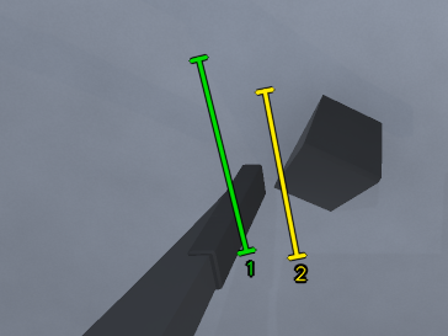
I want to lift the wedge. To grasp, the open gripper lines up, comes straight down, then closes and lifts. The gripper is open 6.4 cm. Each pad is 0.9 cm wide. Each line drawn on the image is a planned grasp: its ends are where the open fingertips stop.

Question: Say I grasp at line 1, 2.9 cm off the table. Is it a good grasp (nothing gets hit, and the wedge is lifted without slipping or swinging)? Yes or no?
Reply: No
